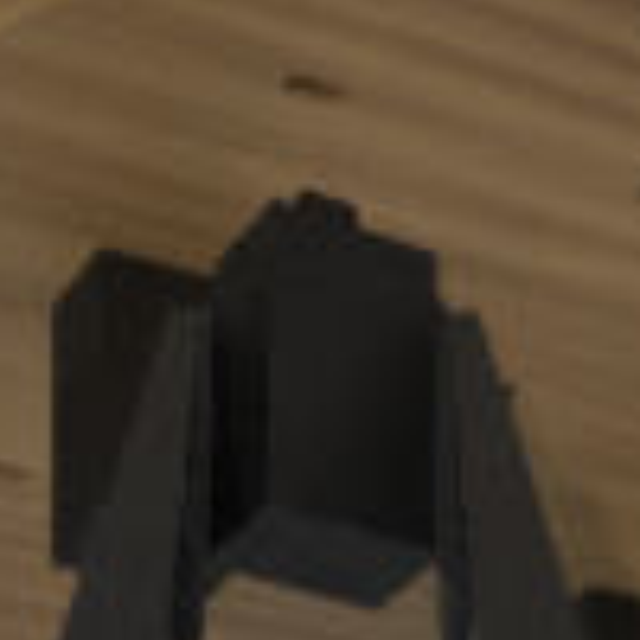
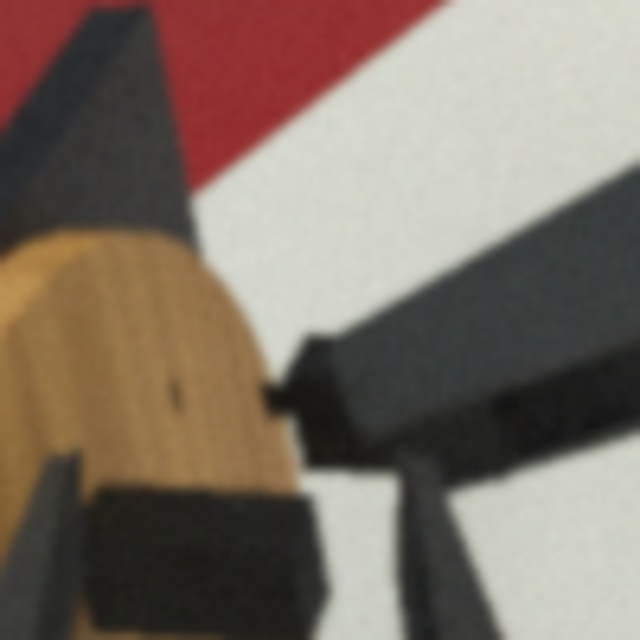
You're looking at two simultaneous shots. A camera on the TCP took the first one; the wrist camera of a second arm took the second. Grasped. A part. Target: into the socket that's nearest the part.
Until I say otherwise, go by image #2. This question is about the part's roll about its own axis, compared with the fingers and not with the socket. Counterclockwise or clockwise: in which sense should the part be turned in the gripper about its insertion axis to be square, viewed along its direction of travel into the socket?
Counterclockwise
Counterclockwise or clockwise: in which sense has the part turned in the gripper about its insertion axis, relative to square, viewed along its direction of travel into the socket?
Clockwise
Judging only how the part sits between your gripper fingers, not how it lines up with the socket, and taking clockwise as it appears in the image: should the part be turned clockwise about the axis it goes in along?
No
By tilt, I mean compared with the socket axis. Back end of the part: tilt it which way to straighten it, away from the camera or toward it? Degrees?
Away from the camera, 5°
